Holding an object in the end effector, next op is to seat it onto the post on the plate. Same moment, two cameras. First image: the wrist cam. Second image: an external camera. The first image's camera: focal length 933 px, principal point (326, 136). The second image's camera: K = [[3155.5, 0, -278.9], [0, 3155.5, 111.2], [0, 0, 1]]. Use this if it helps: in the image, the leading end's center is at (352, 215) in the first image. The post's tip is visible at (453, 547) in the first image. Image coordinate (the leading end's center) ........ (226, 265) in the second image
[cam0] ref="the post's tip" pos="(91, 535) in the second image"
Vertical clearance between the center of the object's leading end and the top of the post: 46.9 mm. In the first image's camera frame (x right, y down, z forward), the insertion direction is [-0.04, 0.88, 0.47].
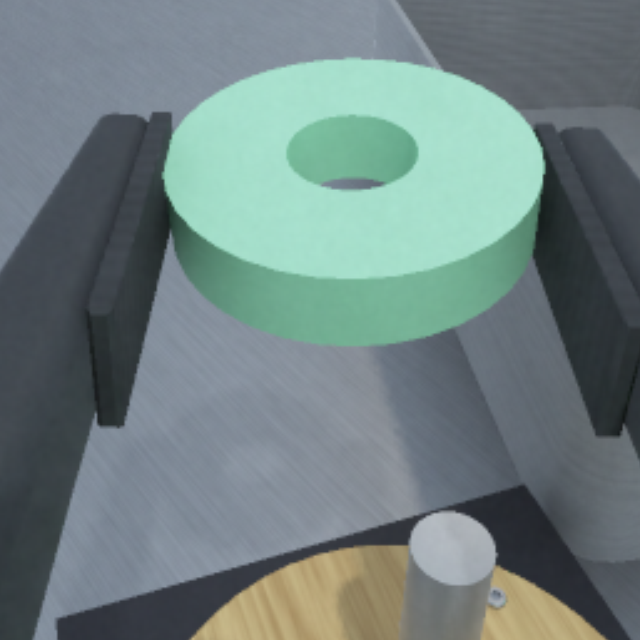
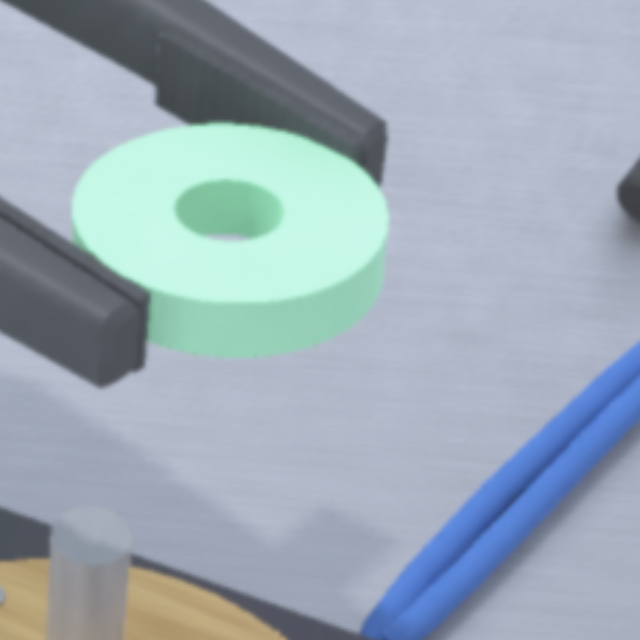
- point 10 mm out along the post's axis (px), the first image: (461, 494)
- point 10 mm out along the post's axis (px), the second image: (94, 486)
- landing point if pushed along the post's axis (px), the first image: (335, 499)
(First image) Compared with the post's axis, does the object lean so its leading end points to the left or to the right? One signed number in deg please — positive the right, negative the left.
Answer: 2.7
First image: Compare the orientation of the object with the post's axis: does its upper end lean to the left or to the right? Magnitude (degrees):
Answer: 2.7° left
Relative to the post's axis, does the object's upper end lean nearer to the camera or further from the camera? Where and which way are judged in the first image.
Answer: nearer
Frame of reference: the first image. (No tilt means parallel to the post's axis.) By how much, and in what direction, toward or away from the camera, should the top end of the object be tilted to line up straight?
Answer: 6.2° away from the camera
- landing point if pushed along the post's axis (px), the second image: (202, 507)
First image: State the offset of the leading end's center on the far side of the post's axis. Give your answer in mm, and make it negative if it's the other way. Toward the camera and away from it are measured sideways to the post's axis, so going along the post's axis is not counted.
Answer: 4.8
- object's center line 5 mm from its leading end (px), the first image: (352, 180)
